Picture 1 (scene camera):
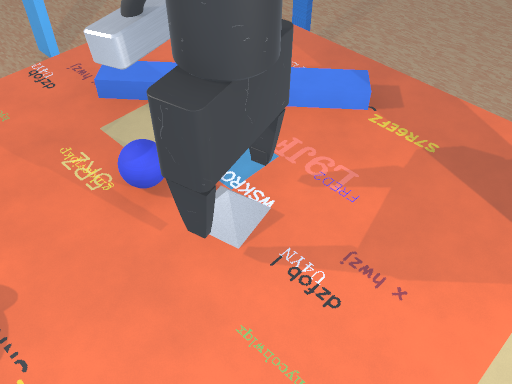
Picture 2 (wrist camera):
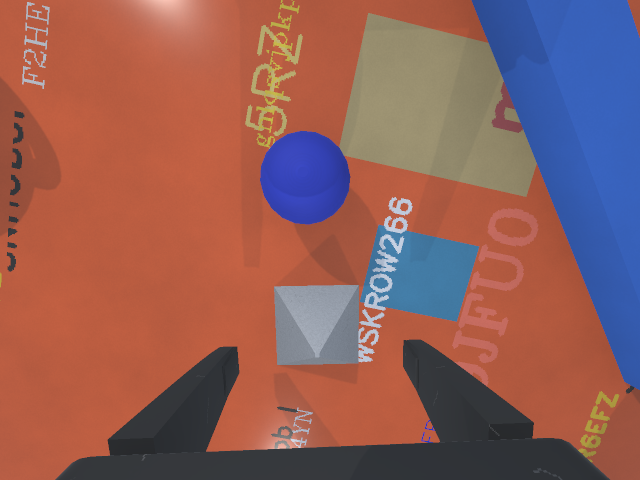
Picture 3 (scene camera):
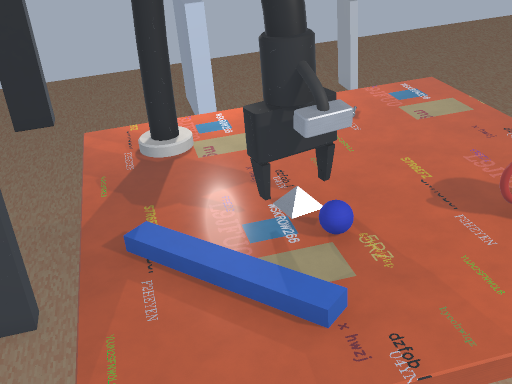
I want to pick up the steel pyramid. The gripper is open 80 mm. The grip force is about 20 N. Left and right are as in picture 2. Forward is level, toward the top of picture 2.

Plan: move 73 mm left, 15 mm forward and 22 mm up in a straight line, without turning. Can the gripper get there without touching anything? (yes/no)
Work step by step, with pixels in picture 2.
Path of the gripper's tip: [320, 356] to [127, 357]
Height above the table: 25 mm to 47 mm
Nothing is in the way.
Answer: yes
